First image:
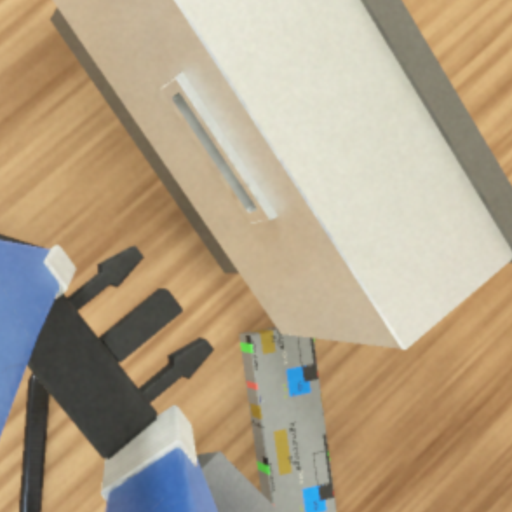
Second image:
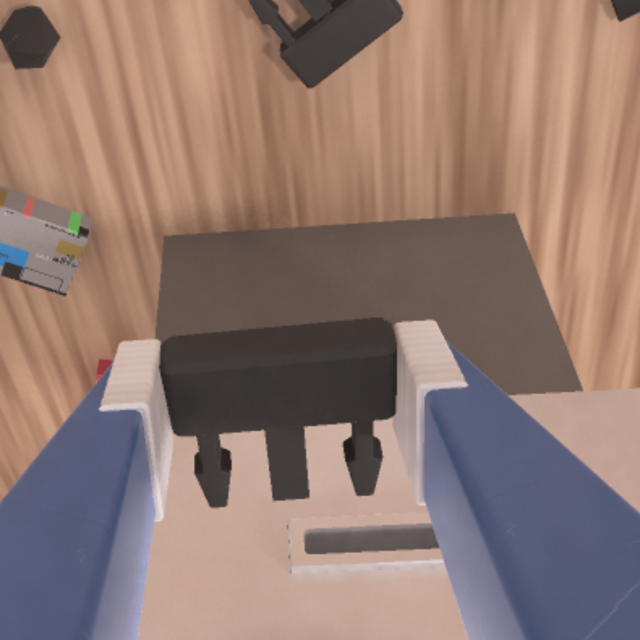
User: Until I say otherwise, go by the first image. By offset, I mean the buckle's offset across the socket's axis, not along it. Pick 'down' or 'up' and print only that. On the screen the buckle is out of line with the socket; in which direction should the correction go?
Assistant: up
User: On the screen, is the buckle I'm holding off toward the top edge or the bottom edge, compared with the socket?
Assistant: bottom
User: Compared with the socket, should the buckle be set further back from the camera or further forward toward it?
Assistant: Further back
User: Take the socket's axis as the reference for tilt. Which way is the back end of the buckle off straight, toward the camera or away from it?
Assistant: Away from the camera, by 3°.
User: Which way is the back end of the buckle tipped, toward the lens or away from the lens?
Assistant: Away from the lens
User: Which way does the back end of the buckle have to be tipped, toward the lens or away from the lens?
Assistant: Toward the lens
